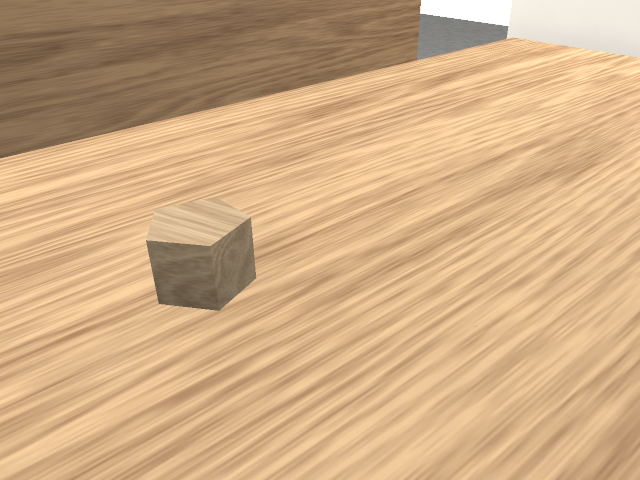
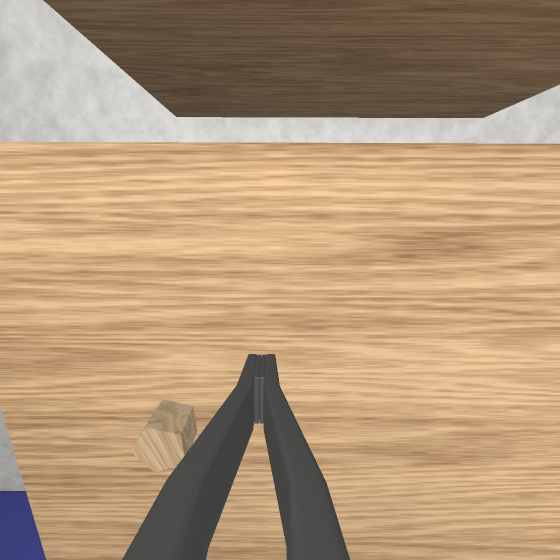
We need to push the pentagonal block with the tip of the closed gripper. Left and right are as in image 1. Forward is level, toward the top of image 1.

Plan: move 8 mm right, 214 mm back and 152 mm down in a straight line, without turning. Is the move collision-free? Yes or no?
No
